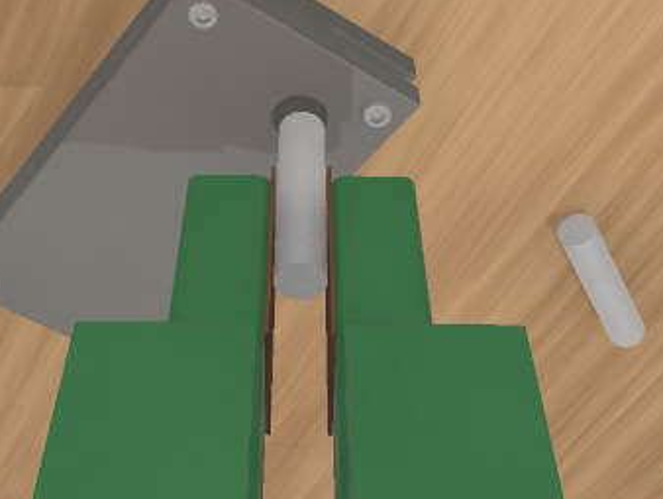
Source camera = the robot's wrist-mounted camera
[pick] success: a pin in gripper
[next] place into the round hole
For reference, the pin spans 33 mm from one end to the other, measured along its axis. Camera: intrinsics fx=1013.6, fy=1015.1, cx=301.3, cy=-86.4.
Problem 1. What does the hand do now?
It's lined up and straight, so guide it straight in.
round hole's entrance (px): (299,117)
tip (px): (301,129)
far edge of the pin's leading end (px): (301,146)
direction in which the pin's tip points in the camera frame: [0.01, -0.48, 0.88]
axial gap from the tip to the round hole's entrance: 2 mm
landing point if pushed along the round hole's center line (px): (301,121)
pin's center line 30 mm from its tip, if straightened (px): (300,264)
